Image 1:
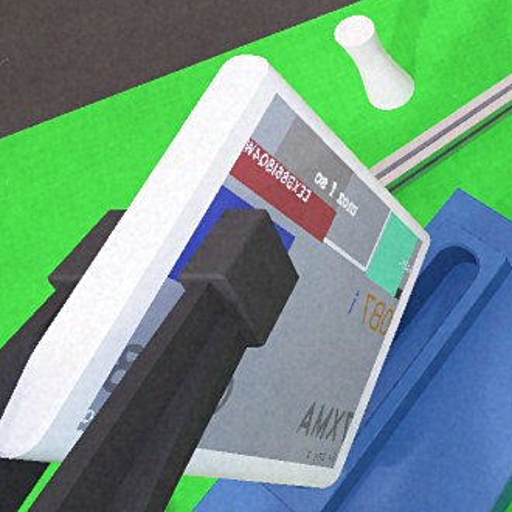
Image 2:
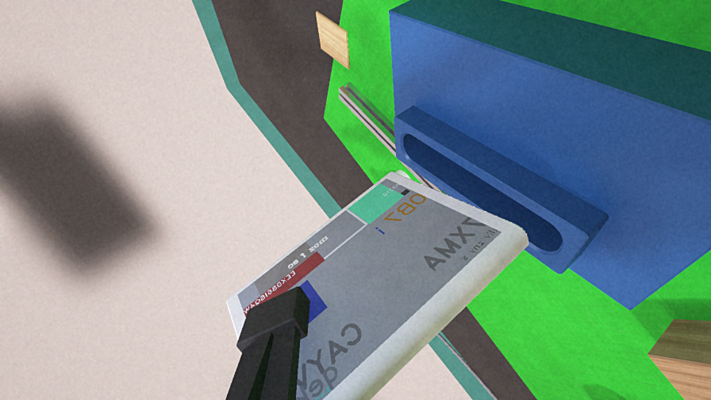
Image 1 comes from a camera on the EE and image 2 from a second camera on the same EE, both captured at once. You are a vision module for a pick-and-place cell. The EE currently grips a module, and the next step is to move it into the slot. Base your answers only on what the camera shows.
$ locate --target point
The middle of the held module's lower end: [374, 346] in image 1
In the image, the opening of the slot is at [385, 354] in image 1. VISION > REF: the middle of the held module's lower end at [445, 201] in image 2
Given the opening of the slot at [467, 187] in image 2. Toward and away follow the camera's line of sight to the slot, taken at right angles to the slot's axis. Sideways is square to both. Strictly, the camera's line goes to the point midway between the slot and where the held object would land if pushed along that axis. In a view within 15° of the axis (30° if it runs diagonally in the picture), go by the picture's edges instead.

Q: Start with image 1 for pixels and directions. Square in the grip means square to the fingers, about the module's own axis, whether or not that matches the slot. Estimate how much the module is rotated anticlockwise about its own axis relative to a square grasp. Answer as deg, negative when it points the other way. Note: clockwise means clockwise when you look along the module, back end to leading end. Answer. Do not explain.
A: -12
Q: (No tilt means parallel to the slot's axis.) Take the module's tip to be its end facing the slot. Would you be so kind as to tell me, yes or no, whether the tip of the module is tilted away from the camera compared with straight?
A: No
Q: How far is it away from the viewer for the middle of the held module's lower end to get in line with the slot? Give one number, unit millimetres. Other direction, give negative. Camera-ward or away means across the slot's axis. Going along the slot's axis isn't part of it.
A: 0.5
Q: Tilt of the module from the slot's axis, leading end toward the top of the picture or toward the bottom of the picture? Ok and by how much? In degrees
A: 1° down
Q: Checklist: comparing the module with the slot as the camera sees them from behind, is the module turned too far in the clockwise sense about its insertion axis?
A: No
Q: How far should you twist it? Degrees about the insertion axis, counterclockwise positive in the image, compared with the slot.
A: -20
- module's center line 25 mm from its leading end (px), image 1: [329, 322]
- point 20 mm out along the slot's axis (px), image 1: [358, 340]
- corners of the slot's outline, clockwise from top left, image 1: [448, 237], [485, 262], [309, 494], [270, 460]
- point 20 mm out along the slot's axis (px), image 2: [429, 216]
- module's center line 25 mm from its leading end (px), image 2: [396, 243]
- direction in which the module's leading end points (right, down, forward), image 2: [0.77, -0.60, 0.23]
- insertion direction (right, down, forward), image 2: [0.79, -0.54, 0.30]
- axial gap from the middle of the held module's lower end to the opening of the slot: 11.0 mm
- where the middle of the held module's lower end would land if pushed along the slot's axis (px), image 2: [466, 185]
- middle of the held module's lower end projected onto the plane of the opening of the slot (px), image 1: [387, 353]
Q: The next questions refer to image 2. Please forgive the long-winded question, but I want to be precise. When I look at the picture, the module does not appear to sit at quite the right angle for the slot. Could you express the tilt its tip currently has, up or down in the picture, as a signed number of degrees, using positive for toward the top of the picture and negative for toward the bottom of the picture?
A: +3°
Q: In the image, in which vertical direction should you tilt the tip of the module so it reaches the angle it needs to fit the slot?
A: Down
